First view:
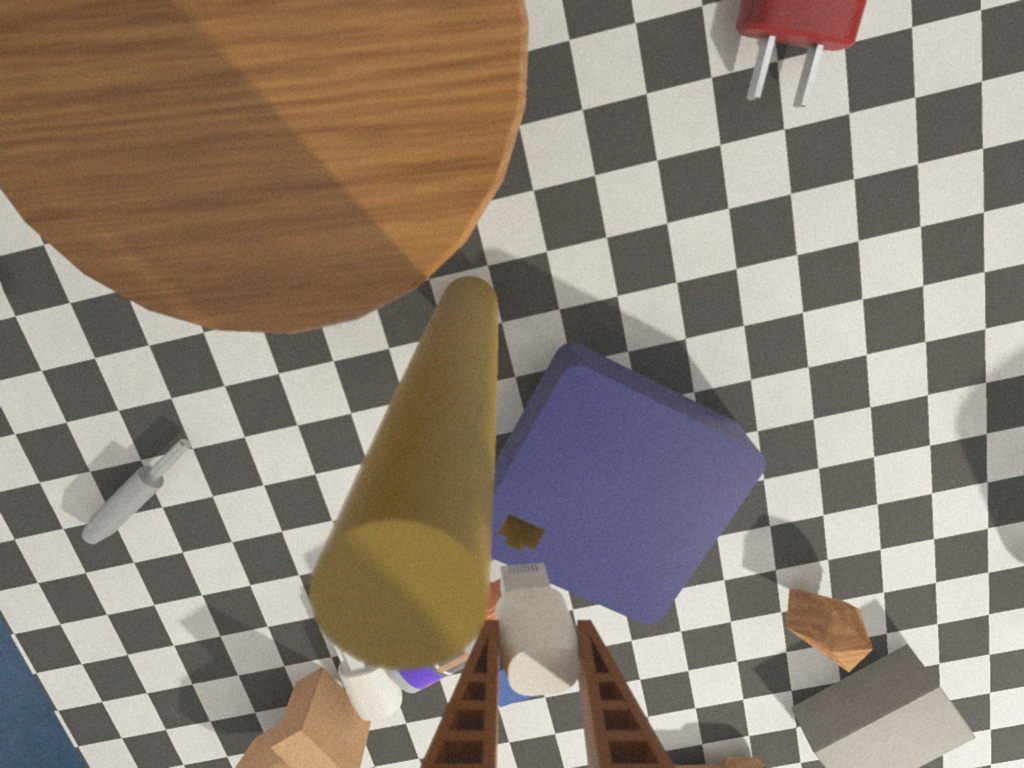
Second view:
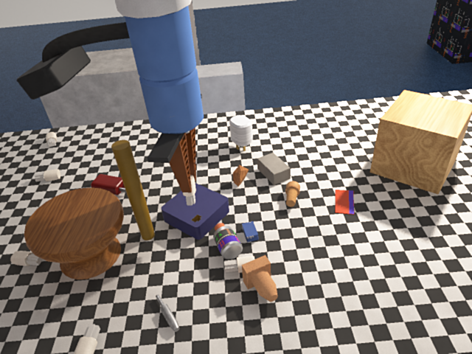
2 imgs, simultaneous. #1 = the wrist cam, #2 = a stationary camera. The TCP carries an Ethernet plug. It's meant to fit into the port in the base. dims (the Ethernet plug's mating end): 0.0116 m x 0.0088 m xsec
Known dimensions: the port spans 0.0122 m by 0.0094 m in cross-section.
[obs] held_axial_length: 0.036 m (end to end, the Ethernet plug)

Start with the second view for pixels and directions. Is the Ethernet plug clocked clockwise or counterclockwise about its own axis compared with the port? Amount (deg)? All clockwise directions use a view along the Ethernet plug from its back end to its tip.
27° counterclockwise

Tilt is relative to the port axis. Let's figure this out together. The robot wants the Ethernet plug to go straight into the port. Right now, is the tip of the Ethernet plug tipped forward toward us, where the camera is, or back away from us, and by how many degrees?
Forward toward us, 6 degrees.

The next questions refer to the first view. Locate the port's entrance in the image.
(521, 531)

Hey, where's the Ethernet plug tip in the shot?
(521, 574)

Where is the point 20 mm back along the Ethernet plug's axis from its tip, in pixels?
(533, 624)

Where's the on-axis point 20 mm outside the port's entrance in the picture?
(522, 570)

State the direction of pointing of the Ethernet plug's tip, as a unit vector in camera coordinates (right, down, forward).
[-0.12, -0.34, 0.93]

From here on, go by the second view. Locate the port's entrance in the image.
(196, 218)

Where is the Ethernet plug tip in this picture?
(190, 202)

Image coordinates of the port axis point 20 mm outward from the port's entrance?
(194, 206)

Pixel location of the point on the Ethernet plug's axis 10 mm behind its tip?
(189, 196)

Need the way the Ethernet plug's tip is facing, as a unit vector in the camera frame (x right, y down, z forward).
[0.04, 0.84, 0.54]

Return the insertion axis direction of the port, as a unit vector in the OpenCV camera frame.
[0.07, 0.77, 0.63]

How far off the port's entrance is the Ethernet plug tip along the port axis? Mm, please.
27 mm

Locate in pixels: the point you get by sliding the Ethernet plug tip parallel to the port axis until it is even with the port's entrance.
(193, 218)

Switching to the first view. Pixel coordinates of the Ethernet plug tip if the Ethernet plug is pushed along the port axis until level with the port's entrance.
(520, 521)
